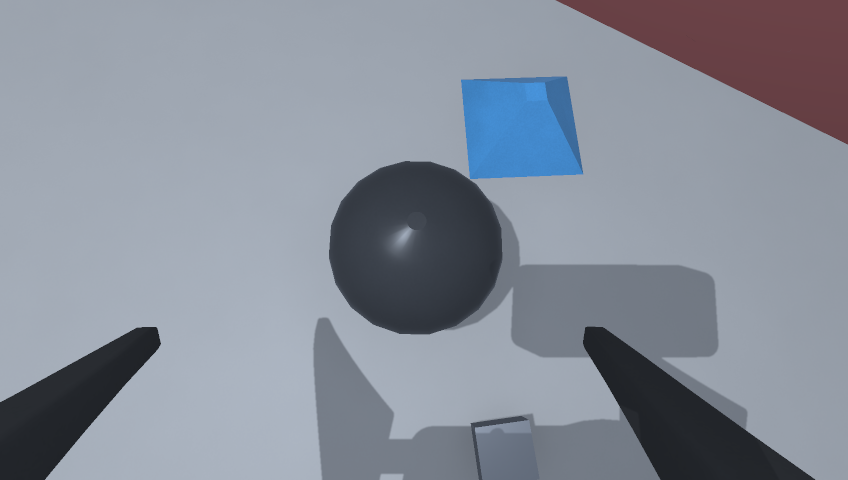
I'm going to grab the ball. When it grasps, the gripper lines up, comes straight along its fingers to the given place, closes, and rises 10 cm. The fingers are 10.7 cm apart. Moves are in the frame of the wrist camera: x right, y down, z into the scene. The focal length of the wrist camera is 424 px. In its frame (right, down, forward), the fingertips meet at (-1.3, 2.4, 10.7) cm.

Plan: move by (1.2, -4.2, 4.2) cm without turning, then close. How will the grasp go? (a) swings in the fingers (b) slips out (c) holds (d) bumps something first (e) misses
b
